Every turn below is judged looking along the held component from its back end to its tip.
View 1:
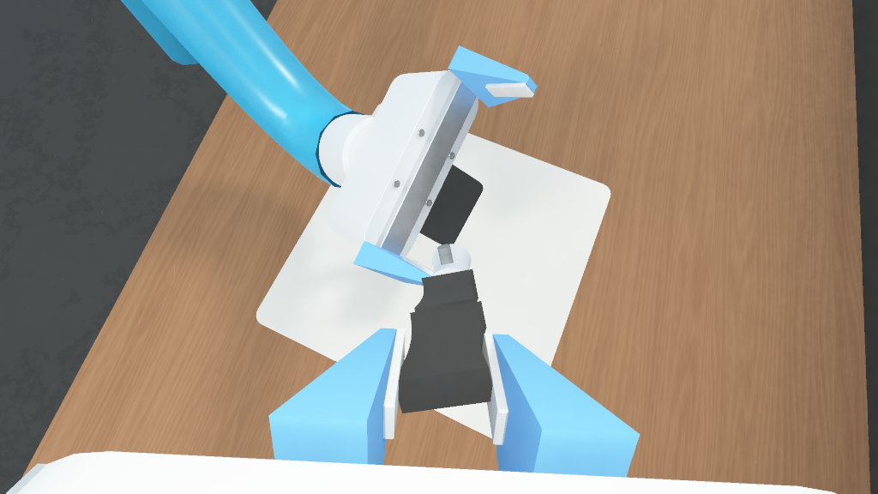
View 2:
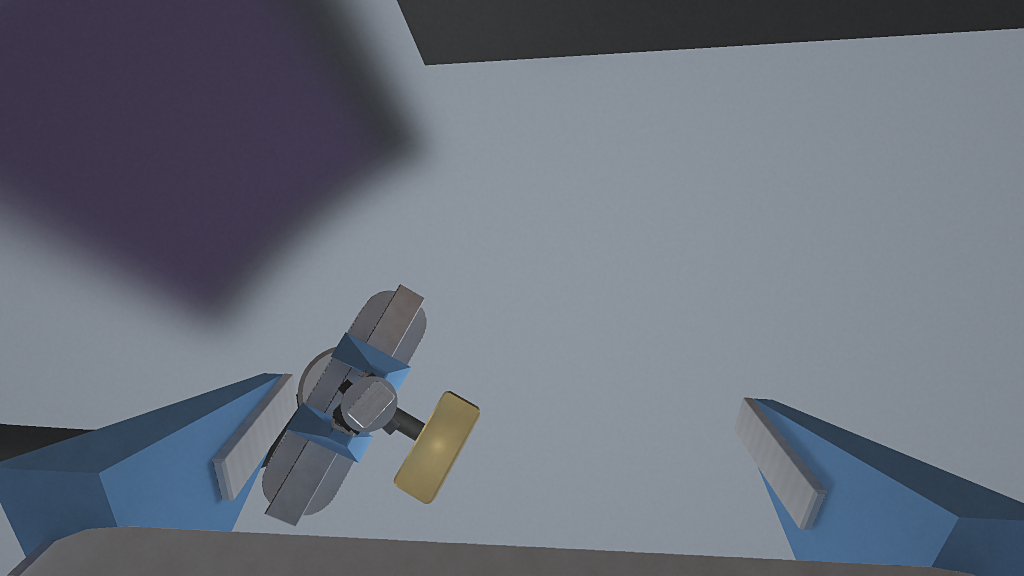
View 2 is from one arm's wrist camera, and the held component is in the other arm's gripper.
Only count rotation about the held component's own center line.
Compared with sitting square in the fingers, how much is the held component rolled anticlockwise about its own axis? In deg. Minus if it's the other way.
15.3
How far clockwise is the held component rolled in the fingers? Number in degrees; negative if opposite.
-15.3
